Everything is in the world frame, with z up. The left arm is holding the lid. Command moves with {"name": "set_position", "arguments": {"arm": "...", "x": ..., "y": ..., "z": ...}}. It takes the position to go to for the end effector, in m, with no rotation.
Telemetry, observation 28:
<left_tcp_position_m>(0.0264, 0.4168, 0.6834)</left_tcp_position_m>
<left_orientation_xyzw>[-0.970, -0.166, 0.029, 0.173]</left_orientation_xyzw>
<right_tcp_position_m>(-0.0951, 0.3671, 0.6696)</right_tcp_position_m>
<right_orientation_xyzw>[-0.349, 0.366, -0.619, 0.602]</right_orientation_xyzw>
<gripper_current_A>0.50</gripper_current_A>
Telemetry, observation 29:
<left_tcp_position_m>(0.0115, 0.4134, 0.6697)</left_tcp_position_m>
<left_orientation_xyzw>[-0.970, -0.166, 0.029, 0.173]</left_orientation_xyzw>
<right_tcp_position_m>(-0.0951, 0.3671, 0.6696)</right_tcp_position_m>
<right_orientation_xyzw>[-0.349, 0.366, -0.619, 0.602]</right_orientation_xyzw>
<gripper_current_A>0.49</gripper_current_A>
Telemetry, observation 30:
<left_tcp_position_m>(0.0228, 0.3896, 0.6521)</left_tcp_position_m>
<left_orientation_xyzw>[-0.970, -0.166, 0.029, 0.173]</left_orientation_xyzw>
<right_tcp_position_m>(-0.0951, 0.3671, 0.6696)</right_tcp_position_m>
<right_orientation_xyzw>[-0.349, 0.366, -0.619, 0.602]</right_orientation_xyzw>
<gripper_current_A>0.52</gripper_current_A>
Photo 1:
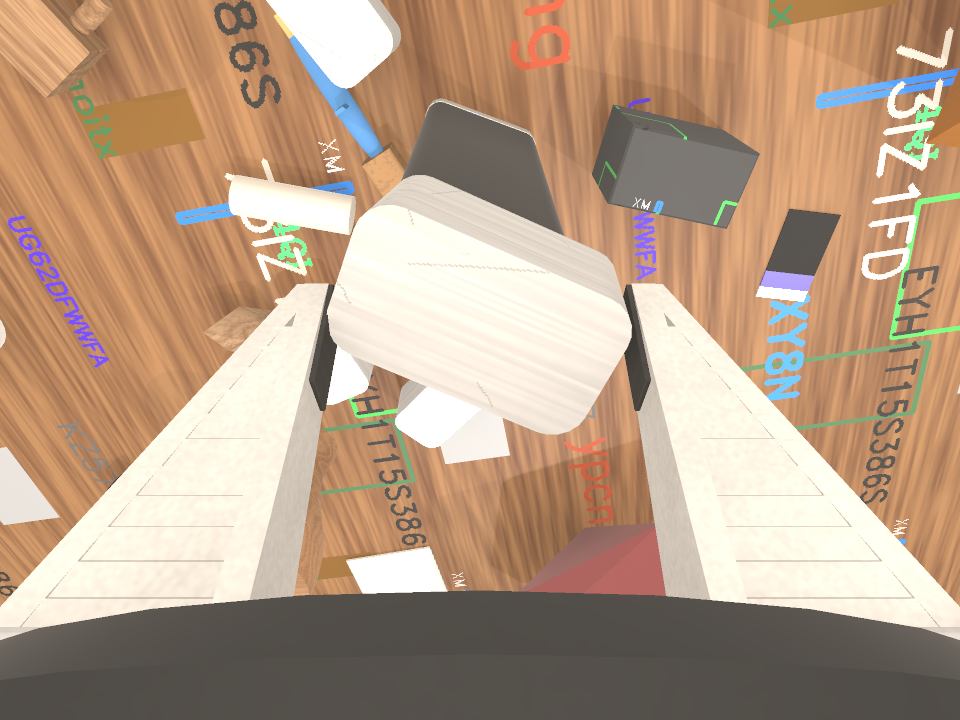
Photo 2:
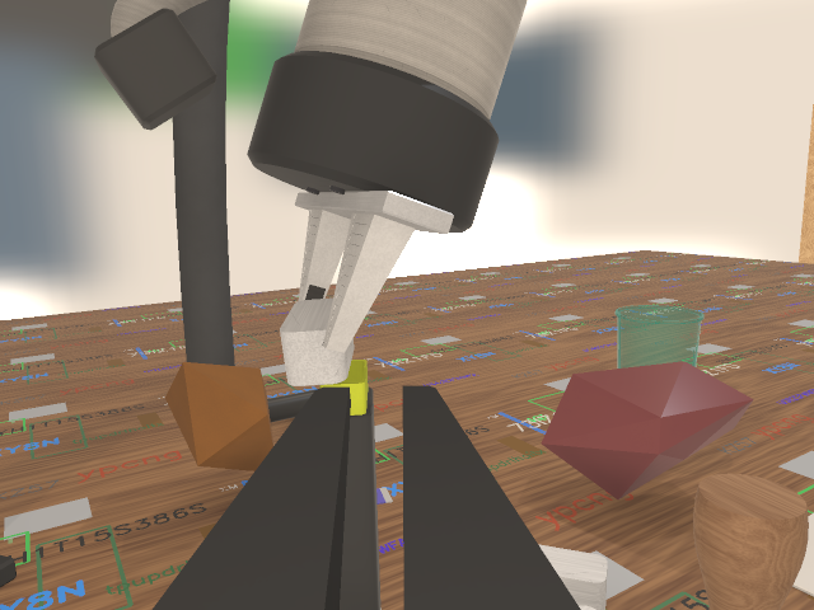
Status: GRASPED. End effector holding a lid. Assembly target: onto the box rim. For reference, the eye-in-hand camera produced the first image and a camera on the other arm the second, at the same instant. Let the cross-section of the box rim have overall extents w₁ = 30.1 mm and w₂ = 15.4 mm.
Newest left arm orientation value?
[-0.970, -0.166, 0.029, 0.173]
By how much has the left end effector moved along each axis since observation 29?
(0.0113, -0.0238, -0.0176)
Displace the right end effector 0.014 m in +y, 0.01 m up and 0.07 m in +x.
{"name": "set_position", "arguments": {"arm": "right", "x": -0.0251, "y": 0.3811, "z": 0.6796}}
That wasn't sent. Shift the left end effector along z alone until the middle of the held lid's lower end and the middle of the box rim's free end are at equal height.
{"name": "set_position", "arguments": {"arm": "left", "x": 0.0228, "y": 0.3896, "z": 0.6494}}
